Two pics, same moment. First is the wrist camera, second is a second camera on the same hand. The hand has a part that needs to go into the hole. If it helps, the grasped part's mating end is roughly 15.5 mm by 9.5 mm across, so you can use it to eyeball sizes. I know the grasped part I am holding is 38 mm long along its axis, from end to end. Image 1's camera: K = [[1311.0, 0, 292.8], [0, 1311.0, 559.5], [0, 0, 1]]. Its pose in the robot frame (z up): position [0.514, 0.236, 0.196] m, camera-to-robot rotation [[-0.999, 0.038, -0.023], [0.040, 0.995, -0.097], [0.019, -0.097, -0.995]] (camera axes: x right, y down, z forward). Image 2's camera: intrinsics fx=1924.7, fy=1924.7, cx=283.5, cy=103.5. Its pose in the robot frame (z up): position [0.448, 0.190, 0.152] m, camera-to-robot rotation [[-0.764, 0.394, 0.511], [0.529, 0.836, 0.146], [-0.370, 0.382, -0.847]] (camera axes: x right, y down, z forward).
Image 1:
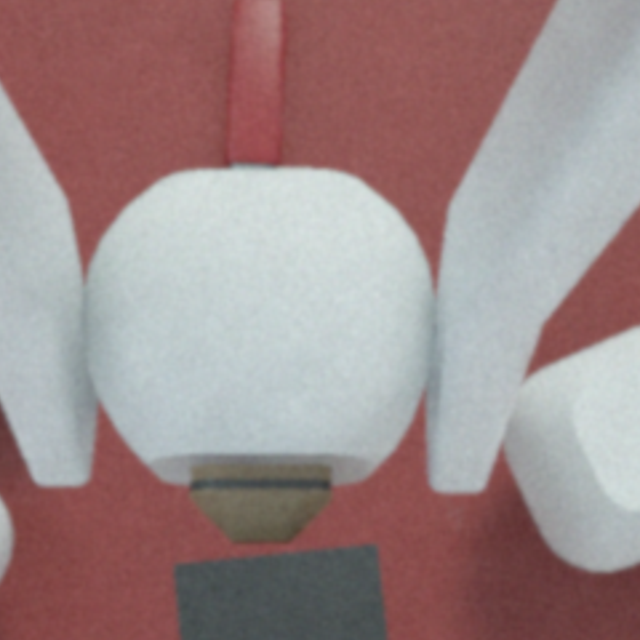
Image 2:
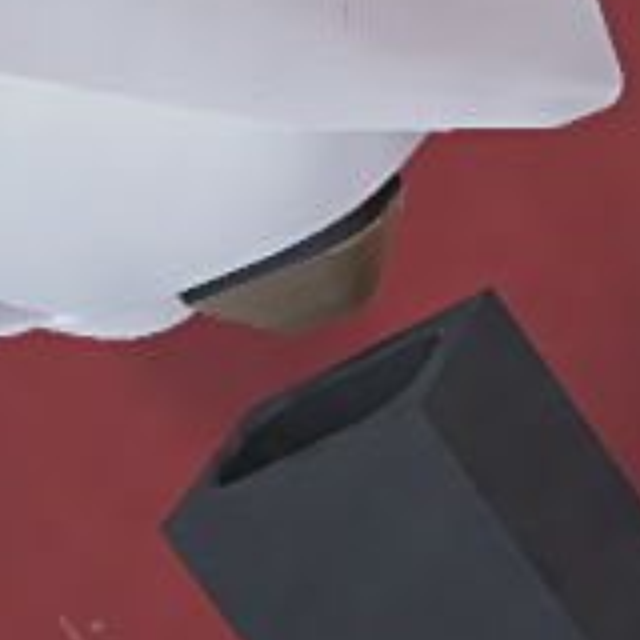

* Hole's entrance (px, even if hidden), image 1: [275, 560]
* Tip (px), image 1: [261, 542]
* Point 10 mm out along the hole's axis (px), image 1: [265, 465]
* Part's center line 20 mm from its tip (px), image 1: [261, 363]
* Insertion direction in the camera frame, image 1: [0.10, 0.99, -0.09]
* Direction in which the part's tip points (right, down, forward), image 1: [0.00, 1.00, -0.10]
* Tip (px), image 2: [331, 309]
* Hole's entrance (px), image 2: [325, 406]
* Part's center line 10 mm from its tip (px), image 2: [252, 176]
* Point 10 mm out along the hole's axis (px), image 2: [228, 273]
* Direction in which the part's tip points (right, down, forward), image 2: [0.50, 0.85, 0.16]
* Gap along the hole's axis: 3.0 mm
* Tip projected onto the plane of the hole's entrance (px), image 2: [357, 346]
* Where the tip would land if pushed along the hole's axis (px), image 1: [264, 568]
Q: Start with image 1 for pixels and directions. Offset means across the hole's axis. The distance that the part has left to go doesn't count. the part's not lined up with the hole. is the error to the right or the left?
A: to the left
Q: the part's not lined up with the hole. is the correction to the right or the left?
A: to the right
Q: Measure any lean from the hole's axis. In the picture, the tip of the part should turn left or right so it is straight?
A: right
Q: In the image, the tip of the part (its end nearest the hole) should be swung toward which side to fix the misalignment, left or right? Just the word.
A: right
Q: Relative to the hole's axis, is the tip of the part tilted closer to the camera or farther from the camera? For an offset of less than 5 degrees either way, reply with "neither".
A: neither
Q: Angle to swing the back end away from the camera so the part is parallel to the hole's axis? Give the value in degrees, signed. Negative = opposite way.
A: 0
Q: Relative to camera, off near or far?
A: Far
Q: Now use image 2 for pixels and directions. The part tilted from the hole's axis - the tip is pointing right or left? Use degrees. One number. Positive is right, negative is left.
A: -5
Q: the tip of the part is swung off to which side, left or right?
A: left
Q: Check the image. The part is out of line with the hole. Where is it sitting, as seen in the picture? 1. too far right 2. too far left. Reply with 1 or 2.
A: 1
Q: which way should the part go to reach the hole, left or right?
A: left
